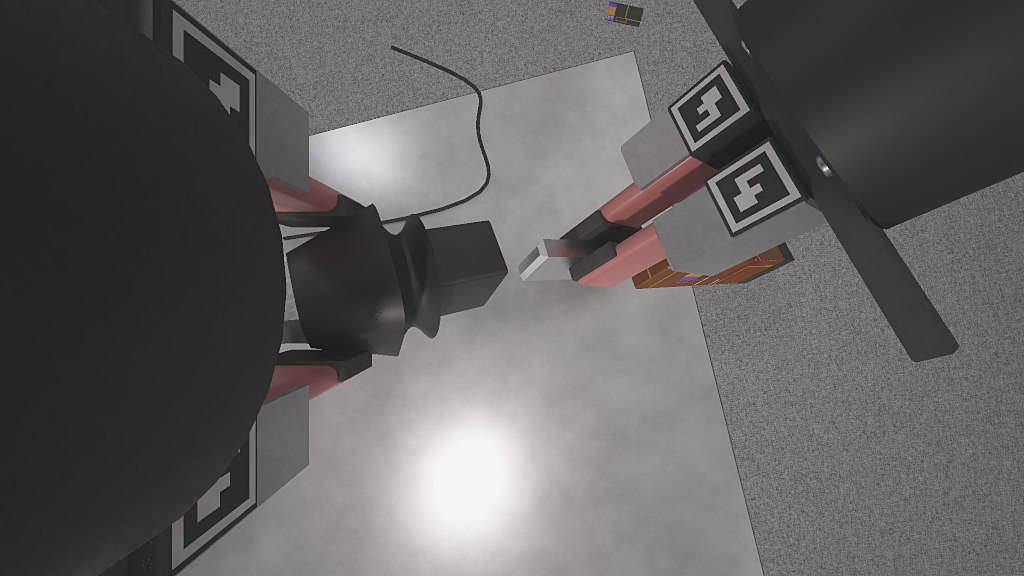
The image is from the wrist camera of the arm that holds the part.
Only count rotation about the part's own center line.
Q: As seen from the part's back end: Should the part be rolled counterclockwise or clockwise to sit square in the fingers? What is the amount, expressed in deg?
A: Clockwise, 23°
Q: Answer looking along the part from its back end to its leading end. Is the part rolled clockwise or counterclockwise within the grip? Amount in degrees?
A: Counterclockwise, 23°
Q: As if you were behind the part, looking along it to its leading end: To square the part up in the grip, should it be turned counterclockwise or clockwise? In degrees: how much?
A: Clockwise, 23°
